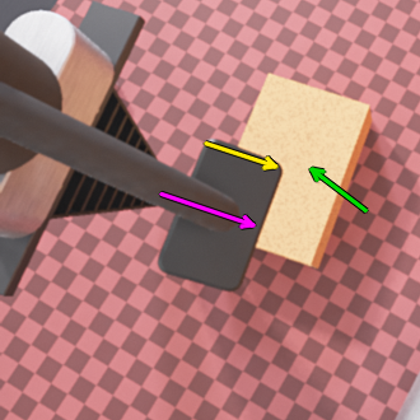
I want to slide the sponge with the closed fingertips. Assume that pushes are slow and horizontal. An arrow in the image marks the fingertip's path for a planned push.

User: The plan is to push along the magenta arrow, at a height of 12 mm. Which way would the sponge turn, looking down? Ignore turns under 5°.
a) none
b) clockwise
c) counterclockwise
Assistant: c
